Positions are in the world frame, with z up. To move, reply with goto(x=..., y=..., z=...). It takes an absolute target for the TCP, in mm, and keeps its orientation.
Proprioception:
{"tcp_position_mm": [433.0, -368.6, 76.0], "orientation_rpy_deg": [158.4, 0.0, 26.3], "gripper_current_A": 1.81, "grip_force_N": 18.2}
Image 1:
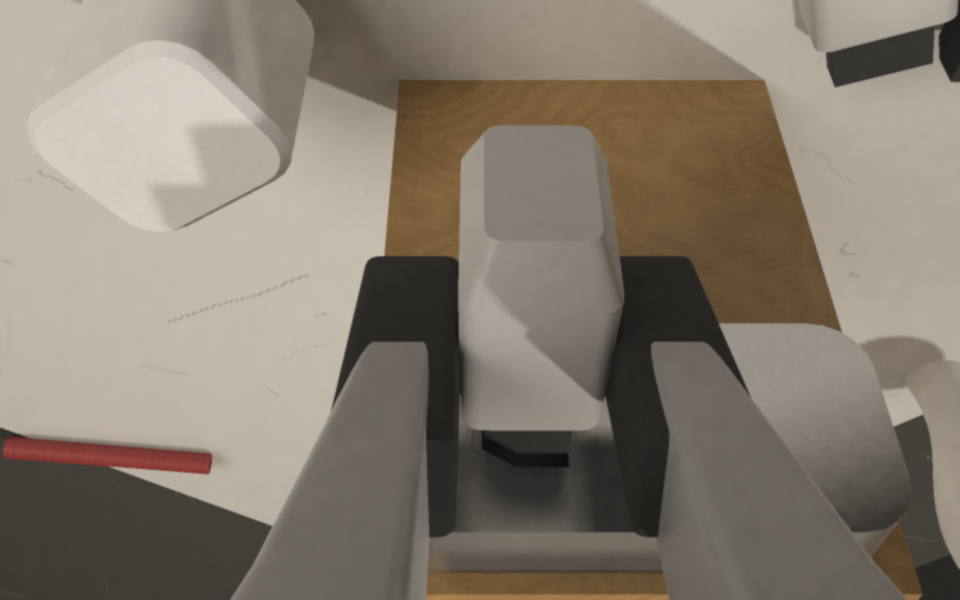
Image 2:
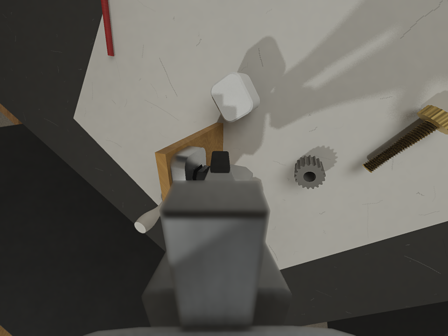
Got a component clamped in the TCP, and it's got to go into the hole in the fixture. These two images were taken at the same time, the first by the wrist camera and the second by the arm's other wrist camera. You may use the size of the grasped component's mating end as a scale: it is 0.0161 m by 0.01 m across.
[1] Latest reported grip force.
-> 18.2 N
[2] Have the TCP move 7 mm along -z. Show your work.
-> Now at [433.0, -368.6, 76.0]
Move by [0.0, 0.0, -7.0]
x: 433.0 + 0.0 = 433.0
y: -368.6 + 0.0 = -368.6
z: 76.0 - 7.0 = 69.0
=> goto(x=433.0, y=-368.6, z=69.0)
